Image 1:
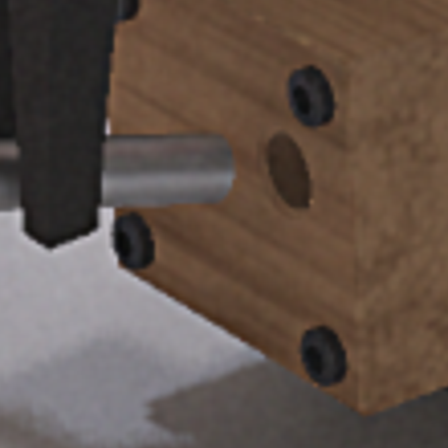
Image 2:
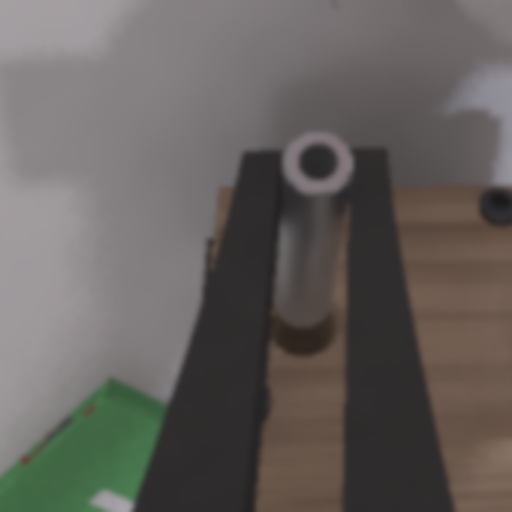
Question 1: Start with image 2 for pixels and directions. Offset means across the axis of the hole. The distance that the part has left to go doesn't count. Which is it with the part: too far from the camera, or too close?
Too close to the camera, 4 mm.
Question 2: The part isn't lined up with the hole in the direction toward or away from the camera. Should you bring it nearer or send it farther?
Farther
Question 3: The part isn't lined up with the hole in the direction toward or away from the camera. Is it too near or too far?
Too near
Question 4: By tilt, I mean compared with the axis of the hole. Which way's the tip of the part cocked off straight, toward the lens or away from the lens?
Away
